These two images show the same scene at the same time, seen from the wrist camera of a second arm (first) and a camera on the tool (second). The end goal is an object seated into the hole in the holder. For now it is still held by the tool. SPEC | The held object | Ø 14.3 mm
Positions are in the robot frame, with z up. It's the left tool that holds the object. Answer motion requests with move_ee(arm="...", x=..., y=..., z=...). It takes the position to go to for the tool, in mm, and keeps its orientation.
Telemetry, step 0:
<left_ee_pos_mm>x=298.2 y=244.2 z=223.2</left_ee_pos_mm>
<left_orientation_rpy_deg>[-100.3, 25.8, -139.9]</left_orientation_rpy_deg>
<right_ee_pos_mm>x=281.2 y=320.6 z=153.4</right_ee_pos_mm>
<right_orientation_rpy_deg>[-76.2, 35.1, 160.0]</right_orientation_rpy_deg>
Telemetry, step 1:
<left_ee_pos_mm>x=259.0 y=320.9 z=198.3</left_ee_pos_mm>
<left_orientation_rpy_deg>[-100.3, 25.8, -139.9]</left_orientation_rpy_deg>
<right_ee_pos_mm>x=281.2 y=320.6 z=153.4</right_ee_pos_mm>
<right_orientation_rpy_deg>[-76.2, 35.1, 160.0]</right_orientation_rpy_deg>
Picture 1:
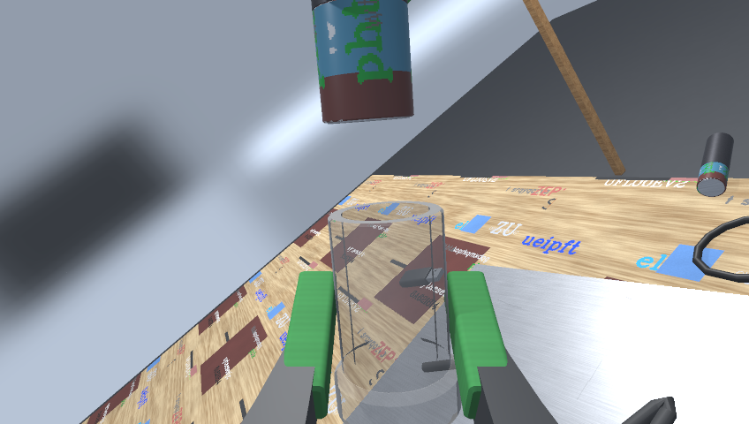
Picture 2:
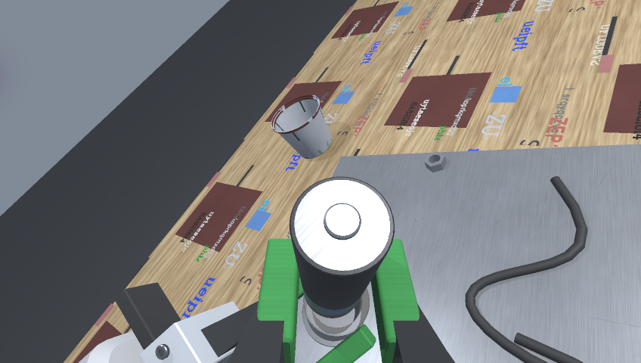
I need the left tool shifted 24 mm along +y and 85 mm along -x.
move_ee(arm="left", x=174.0, y=344.9, z=198.3)
